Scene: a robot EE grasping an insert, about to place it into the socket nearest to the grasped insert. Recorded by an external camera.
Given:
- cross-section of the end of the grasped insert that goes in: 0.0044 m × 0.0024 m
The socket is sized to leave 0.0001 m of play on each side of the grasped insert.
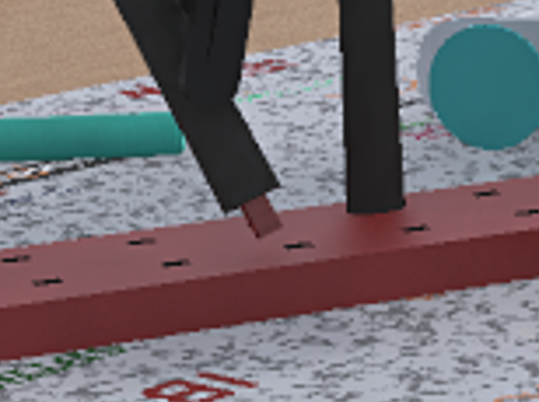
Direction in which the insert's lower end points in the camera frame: [0.47, 0.88, 0.02]
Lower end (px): (270, 233)

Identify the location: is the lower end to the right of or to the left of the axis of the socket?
Left
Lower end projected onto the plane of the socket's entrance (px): (271, 249)
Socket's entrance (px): (298, 245)

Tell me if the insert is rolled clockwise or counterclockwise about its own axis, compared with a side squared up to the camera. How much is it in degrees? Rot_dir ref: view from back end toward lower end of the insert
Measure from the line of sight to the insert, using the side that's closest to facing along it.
Unclear from this view: probably between 3° counterclockwise and 65° counterclockwise. A closer look or another angle would help.

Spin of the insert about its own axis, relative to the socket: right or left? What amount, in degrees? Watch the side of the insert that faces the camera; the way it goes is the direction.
Unclear from this view: somewhere between 32° left and 31° right. I'd look again from closer, or from another side.

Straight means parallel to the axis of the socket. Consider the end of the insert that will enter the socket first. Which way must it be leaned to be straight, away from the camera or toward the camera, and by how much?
Away from the camera, 15°

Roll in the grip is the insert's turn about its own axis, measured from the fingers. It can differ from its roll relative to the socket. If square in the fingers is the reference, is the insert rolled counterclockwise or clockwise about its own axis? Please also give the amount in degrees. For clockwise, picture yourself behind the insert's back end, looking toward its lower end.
Can't tell exactly from this view: somewhere between 33° clockwise and 29° counterclockwise. A closer look or another angle would help.
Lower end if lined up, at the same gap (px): (297, 230)
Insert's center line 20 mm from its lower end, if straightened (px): (264, 118)

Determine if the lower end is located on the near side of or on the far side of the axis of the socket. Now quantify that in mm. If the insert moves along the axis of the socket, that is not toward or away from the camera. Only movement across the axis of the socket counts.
Hard to tell from this view: somewhere between 8.0 mm to the near side and 3.0 mm to the far side. A closer look or another angle would help.

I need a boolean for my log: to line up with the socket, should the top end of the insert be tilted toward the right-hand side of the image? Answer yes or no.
yes
